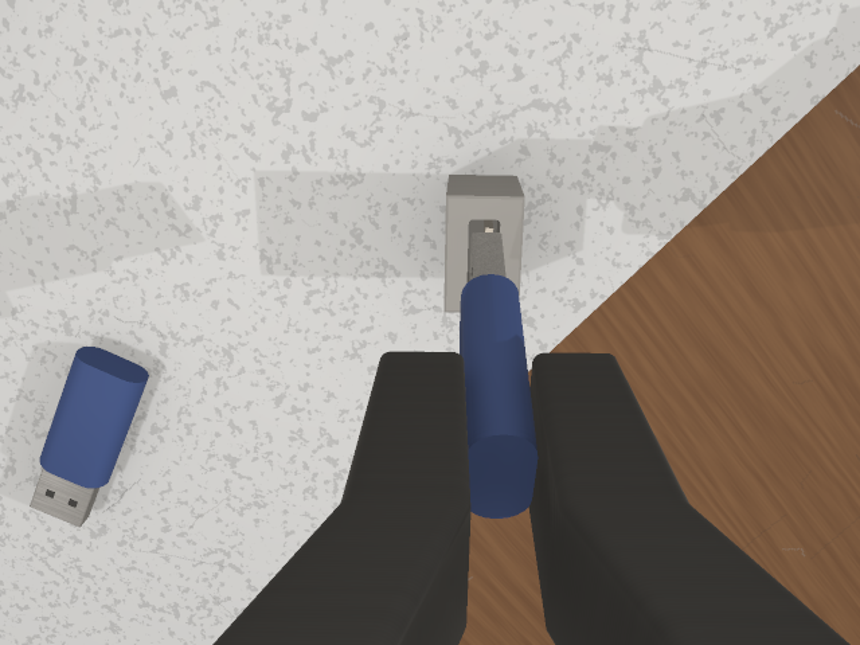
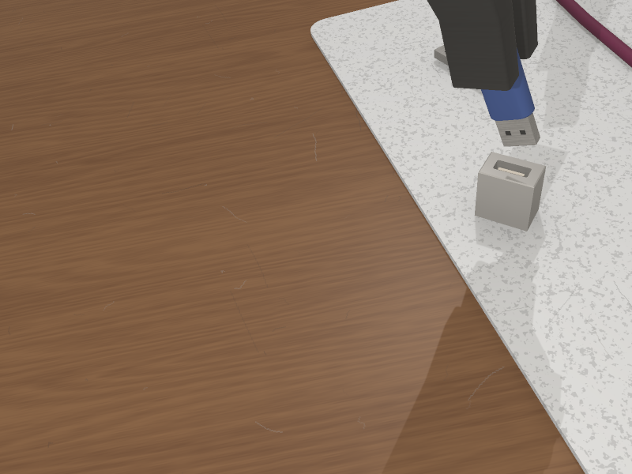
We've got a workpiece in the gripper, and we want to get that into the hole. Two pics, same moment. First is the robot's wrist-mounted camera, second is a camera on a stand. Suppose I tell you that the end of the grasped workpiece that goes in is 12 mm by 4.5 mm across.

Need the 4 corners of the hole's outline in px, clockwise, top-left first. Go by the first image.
(468, 219), (500, 220), (497, 292), (466, 292)
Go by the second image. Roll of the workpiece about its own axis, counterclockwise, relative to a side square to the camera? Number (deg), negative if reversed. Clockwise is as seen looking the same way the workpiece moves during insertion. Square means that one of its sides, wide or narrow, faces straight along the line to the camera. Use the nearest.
-29
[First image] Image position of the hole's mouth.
(483, 256)
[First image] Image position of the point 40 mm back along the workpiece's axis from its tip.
(499, 473)
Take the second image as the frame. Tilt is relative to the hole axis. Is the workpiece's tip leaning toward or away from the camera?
It's leaning toward the camera.
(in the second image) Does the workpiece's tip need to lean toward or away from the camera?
It needs to lean away from the camera.
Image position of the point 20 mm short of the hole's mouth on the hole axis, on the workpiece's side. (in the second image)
(518, 123)
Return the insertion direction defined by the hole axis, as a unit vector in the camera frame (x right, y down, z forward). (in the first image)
[0.05, -0.34, 0.94]
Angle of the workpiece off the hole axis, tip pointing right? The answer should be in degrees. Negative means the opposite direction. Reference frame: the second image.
21
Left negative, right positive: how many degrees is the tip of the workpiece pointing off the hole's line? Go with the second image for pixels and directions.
21°
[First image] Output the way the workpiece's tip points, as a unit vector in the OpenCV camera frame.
[0.01, -0.66, 0.76]
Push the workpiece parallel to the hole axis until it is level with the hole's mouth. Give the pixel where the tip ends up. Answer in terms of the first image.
(483, 244)
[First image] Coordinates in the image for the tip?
(484, 264)
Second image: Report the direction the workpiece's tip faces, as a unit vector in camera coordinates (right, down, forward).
[0.42, 0.73, 0.53]
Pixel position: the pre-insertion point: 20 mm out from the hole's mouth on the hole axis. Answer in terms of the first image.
(485, 292)
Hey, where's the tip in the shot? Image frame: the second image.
(522, 142)
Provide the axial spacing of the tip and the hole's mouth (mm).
12.6 mm
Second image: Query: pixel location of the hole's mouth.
(512, 168)
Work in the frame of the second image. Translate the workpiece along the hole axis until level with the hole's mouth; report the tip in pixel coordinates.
(518, 170)
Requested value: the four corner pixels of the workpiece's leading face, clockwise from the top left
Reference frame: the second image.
(508, 139), (540, 137), (536, 145), (503, 147)
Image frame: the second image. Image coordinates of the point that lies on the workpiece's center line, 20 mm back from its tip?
(506, 93)
